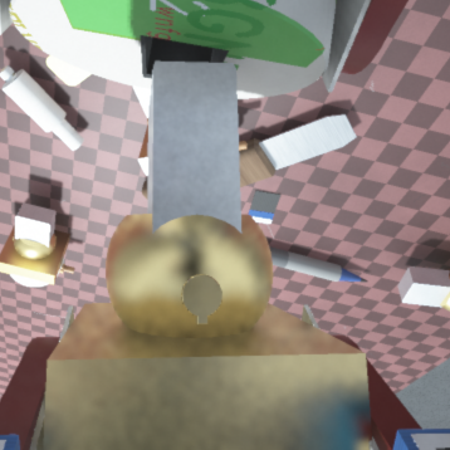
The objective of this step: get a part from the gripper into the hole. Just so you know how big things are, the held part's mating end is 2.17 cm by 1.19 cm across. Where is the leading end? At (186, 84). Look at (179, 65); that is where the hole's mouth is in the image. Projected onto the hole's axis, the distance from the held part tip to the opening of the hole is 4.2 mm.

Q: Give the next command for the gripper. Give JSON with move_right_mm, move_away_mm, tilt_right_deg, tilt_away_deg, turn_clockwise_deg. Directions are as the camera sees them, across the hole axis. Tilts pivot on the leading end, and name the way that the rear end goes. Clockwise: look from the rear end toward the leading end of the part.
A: {"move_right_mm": -1.7, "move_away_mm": 3.6, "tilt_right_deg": -10, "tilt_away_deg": 4, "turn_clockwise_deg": -2}

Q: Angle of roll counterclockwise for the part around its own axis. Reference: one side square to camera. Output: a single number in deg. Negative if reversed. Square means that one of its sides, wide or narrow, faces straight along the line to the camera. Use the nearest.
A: -7

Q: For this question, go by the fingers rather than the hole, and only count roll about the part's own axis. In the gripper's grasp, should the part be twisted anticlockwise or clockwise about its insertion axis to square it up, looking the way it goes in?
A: Anticlockwise

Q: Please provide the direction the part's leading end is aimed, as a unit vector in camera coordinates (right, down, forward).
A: [0.00, -0.98, 0.19]

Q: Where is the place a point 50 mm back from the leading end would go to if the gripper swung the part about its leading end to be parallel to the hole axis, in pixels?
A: (133, 400)

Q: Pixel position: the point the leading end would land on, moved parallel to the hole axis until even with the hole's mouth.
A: (190, 61)
